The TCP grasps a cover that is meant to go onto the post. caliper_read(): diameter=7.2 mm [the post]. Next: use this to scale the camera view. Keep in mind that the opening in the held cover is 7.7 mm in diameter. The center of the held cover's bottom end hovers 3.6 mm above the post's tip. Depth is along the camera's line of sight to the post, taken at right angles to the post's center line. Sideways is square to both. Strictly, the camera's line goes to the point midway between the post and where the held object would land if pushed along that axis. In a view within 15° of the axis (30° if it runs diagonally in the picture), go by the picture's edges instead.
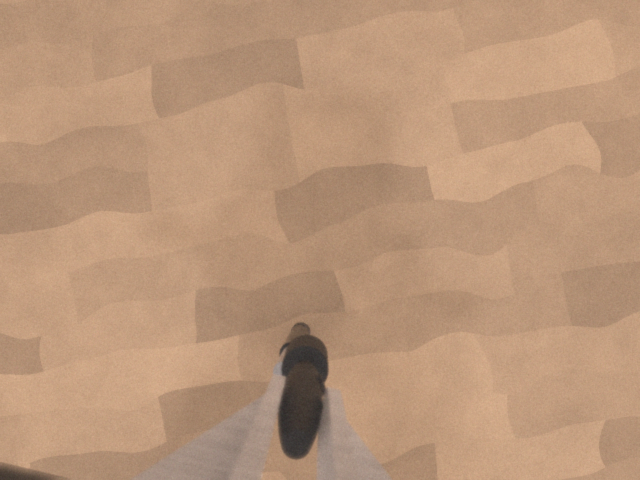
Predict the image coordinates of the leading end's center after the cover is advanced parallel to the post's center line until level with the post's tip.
[307, 353]
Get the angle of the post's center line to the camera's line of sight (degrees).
17.0 deg
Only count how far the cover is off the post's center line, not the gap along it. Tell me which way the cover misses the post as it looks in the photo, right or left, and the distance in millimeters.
Right, 5.8 millimeters
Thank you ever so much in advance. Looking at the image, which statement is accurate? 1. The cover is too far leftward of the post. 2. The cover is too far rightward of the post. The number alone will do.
2
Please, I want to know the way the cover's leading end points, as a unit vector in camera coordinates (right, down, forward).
[0.00, 0.00, 1.00]
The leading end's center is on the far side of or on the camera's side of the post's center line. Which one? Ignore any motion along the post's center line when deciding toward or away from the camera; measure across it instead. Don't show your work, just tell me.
camera's side
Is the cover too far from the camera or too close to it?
Too close to the camera, by 9.4 mm.
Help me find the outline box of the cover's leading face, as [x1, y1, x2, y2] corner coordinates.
[285, 334, 327, 376]
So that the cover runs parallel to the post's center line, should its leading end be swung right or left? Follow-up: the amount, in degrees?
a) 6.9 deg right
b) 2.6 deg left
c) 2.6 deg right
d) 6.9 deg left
c
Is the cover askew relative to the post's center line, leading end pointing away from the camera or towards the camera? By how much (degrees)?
towards, 0.4 deg
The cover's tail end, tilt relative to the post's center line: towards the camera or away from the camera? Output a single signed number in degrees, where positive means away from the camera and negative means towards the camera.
0.4
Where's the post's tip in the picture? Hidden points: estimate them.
[282, 371]
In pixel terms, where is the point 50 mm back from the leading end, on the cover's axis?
[299, 412]
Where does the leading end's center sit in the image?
[306, 355]
